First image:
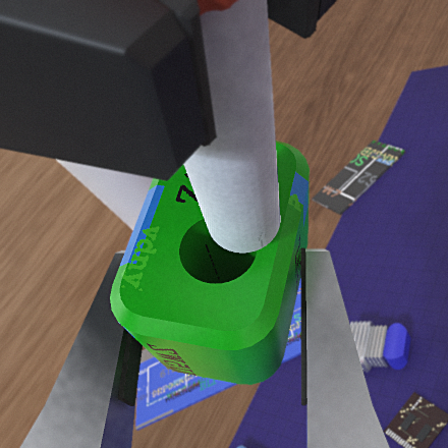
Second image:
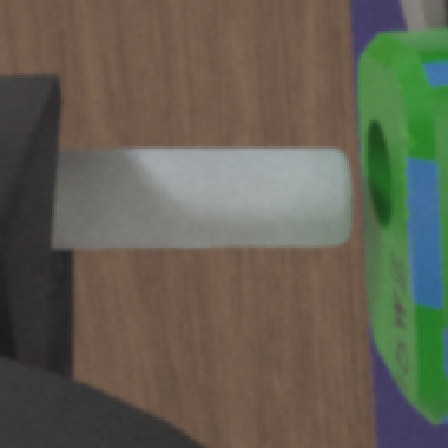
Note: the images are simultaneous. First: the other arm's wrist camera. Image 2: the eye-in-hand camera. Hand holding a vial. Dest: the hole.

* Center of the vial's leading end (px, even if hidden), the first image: x=244, y=222
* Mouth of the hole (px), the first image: x=218, y=248
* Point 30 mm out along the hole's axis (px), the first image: x=174, y=118
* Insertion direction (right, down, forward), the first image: [0.01, 0.40, 0.92]
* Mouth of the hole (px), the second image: x=379, y=173
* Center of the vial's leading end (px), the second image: x=344, y=196
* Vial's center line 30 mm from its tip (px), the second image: x=104, y=198
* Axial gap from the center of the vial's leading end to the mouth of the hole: 0.36 cm
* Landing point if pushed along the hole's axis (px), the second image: x=372, y=194
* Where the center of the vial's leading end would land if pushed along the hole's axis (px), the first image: x=246, y=233

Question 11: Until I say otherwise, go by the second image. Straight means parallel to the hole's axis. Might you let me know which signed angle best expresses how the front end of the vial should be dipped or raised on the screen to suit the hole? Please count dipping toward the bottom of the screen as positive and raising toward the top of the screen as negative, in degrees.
-4.0°

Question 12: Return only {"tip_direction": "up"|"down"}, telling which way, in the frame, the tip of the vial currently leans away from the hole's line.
{"tip_direction": "down"}

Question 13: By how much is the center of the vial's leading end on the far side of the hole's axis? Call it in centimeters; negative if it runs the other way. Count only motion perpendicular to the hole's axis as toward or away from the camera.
0.50

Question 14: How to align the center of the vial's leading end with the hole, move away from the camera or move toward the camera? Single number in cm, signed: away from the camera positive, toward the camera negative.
-0.50

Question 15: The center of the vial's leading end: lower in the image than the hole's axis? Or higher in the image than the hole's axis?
Lower

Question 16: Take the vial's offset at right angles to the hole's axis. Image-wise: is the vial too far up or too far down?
Too far down

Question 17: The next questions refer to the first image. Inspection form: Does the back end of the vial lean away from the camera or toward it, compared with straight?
The back end leans 4.0° toward the camera.

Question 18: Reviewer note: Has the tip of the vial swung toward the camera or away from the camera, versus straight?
The tip has swung 4.0° away from the camera.
